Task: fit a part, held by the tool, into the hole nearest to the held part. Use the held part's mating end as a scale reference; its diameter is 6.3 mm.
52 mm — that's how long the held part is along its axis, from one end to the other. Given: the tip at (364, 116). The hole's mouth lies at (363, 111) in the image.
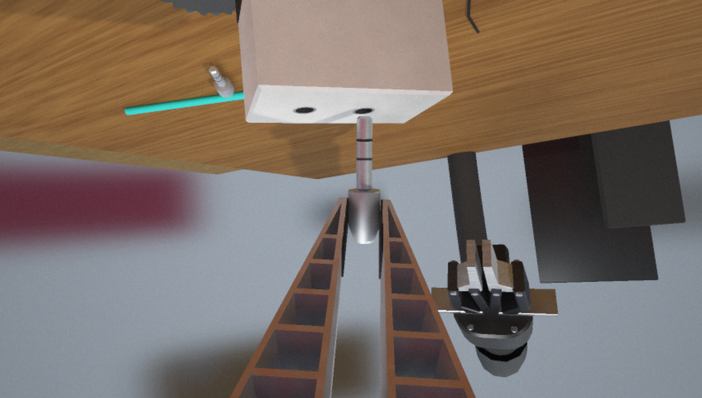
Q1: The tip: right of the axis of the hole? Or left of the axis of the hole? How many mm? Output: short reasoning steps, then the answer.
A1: Tip at (364, 116), hole at (363, 111)
Gap along the axis ≈ 3.1 mm
Pushed straight in, it lands at (363, 108)
Its miss has a component of 0.3 px right
Scale that way ≈ 2.47 px/mm
Offset = 0.3 / 2.47 = 0.1 mm
So: 0.1 mm right
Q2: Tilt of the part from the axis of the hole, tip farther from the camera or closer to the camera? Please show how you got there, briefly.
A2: If it were straight, the part would be seen about 74° from end-on
It's seen about 88° from end-on
Its rear end leans 88 - 74 = 14° farther from the camera, so its tip points closer to the camera
So: closer
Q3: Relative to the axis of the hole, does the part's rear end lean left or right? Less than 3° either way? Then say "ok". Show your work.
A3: Tip at (364, 116)
50 mm back along its center line: (364, 237)
If it were straight, that would be at (377, 241)
The difference has a component of 13.0 px left
At about 2.47 px/mm, that's 13.0 / 2.47 = 5.3 mm
Its rear end leans asin(5.3 / 50) = 6° that way, so its tip points right
So: left
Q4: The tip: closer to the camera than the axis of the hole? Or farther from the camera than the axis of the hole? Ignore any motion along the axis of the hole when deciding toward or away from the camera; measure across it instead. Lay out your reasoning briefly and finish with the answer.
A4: Tip at (364, 116), hole at (363, 111)
Gap along the axis ≈ 3.1 mm
Pushed straight in, it lands at (363, 108)
Its miss has a component of 2.5 px closer to the camera
Scale that way ≈ 0.72 px/mm
Offset = 2.5 / 0.72 = 3.5 mm
So: closer
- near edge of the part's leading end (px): (364, 115)
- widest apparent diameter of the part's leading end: 11 px
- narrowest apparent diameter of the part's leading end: 0 px
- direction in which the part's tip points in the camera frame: [0.00, -0.99, -0.17]
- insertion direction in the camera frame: [-0.10, -0.99, 0.08]
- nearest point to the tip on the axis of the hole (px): (364, 118)
